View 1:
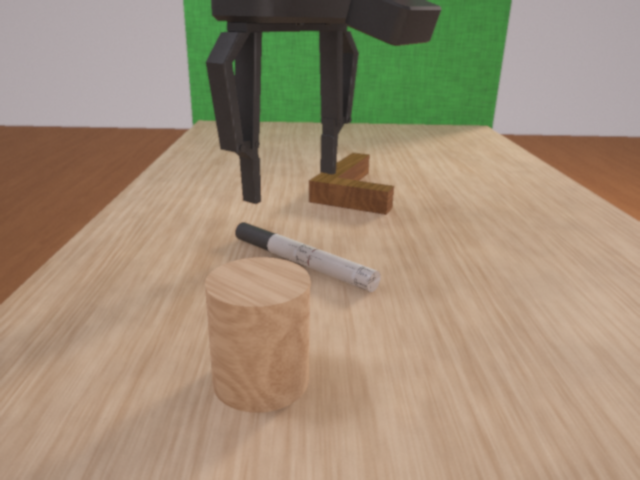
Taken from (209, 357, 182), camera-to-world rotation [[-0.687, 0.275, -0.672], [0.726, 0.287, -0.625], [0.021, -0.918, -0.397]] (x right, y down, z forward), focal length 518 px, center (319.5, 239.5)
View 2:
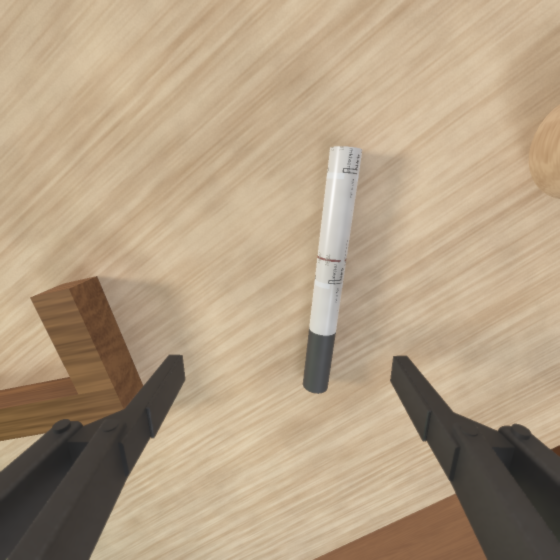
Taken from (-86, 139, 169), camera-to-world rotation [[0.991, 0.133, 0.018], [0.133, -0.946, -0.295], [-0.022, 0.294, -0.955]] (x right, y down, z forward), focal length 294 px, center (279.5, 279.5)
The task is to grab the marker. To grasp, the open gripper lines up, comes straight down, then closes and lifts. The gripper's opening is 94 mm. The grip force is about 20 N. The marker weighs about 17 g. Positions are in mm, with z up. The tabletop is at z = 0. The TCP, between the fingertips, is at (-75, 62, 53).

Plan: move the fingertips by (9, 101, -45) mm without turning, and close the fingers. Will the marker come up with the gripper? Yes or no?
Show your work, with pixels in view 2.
Open fingertips: (239, 146) and (428, 144)
Their height above the table: 8 mm
Way in: clear.
The fingers overlap it by 8 mm from their tips.
Width at the pads: 15 mm
Once gripped, the pads press on it about 5° from head-on.
Weight: about 17 g
Center of mass: (328, 282), 69 mm horizontally from the middle of where it's gripped
The pads can hold that.
Answer: Yes
